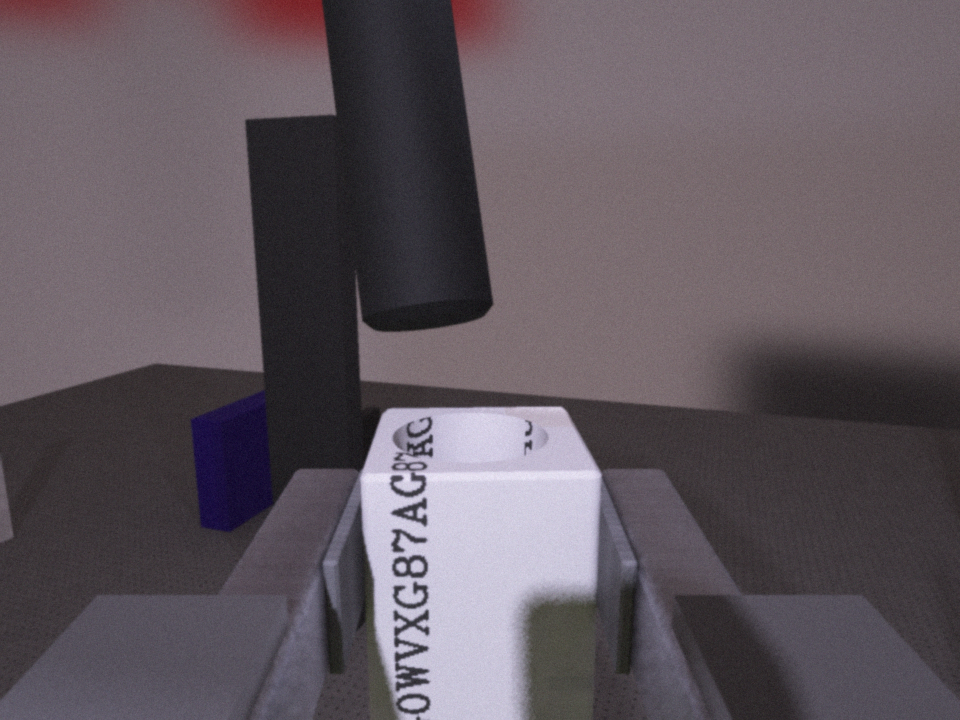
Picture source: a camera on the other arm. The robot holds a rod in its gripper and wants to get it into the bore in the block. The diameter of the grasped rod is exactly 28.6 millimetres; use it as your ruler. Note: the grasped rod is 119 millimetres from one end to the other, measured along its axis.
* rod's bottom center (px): (429, 322)
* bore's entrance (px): (470, 435)
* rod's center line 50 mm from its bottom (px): (399, 99)
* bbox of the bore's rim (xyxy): [392, 413, 548, 462]
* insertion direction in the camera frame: [0.00, 0.98, 0.21]
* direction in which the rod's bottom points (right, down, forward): [0.14, 0.99, -0.07]
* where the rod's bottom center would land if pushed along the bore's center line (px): (430, 403)
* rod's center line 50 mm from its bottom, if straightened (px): (425, 76)
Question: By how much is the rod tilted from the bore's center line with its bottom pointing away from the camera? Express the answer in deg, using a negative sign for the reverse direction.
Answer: -17
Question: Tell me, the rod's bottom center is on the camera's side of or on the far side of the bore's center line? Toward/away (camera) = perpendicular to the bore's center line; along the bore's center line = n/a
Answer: far side
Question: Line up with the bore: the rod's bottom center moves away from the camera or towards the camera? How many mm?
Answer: towards, 22.6 mm
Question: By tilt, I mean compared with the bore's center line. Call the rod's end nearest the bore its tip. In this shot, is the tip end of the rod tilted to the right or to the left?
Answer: It's tilted to the right.
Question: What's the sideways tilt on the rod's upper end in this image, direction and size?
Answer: Left, 7°
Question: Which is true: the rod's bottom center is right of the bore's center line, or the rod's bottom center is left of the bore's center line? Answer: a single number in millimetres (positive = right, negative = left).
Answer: -8.0
